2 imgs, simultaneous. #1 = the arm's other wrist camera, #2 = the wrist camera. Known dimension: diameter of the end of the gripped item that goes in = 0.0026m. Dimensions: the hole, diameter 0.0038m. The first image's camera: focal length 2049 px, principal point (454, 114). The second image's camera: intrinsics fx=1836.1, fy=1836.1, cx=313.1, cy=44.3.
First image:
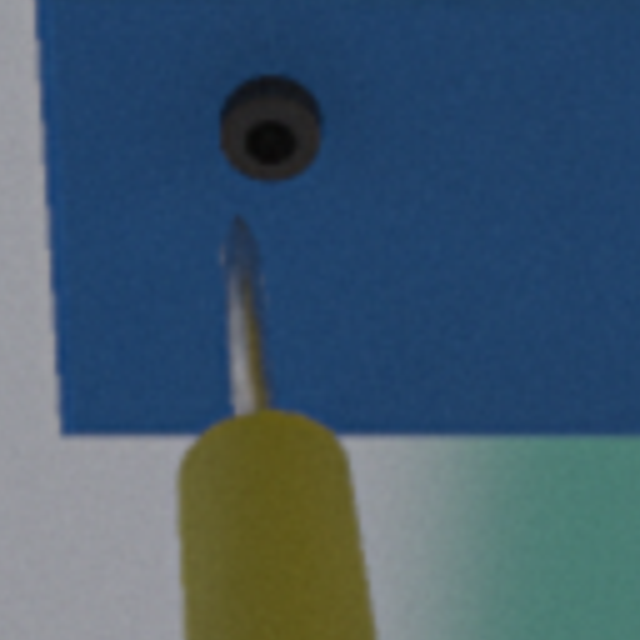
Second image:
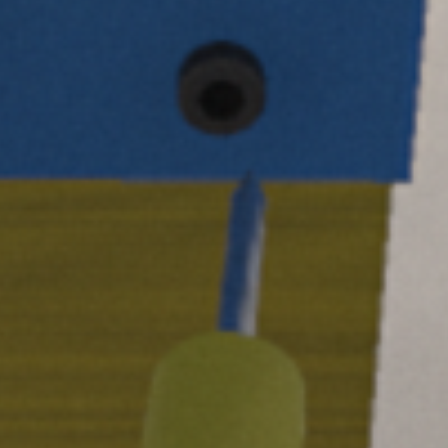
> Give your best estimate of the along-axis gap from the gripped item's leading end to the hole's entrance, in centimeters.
0.98 cm
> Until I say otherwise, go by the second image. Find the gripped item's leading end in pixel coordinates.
(251, 171)
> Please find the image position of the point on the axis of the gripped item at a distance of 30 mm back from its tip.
(223, 437)
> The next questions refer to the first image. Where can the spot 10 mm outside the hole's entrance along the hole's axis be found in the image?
(267, 223)
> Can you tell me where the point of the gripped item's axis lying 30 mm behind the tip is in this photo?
(269, 530)
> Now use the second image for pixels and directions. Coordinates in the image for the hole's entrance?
(221, 100)
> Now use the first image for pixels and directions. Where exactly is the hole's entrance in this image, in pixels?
(270, 143)
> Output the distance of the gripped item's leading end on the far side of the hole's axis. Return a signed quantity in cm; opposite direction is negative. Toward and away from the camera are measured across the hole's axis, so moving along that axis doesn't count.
-0.03
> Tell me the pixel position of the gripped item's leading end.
(236, 216)
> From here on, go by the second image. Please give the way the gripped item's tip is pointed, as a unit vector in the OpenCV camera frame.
[0.03, -0.48, 0.88]
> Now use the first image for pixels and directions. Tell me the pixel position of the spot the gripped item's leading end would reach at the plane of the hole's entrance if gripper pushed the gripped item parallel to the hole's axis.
(241, 138)
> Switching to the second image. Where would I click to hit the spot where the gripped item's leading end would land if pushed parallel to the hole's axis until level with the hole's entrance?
(247, 104)
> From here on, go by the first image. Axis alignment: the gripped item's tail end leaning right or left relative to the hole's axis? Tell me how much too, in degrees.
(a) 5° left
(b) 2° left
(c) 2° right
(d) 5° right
d
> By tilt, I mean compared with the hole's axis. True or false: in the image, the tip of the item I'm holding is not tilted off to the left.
False
